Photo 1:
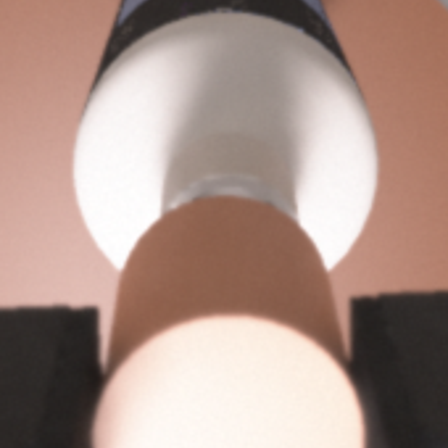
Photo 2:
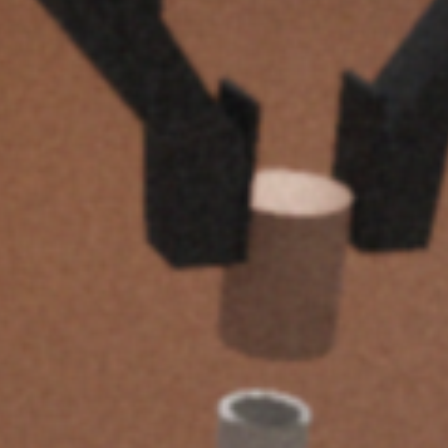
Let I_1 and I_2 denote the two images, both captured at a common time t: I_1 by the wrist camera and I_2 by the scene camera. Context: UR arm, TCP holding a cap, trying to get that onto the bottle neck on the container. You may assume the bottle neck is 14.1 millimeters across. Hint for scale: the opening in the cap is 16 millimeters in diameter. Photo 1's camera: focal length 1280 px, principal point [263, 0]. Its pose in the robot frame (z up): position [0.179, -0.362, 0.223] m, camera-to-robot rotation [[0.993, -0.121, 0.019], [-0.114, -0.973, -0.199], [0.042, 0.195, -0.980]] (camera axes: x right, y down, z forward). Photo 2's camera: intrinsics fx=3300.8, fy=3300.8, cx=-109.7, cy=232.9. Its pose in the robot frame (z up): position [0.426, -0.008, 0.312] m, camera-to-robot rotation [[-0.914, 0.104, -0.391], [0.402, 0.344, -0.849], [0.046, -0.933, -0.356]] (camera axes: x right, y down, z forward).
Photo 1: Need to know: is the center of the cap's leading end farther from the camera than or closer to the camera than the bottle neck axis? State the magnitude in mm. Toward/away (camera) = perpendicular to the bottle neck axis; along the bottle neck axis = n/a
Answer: Closer, 0.1 mm
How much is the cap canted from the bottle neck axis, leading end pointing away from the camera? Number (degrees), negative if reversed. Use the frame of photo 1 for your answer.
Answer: 0
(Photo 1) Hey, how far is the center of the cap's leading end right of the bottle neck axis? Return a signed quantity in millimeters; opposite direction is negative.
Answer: -0.7
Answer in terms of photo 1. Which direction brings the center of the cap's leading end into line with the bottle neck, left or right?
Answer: Right
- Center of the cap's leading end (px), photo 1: [224, 294]
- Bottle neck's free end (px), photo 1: [230, 243]
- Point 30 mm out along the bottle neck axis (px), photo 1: [236, 399]
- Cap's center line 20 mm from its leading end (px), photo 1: [227, 412]
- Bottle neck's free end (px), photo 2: [264, 410]
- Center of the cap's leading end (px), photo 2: [275, 339]
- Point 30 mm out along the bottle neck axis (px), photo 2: [282, 229]
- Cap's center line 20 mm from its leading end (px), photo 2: [287, 217]
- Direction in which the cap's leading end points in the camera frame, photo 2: [-0.05, 0.93, 0.36]
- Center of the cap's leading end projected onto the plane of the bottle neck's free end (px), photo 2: [269, 409]
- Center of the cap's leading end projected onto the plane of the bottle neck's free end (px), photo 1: [222, 243]
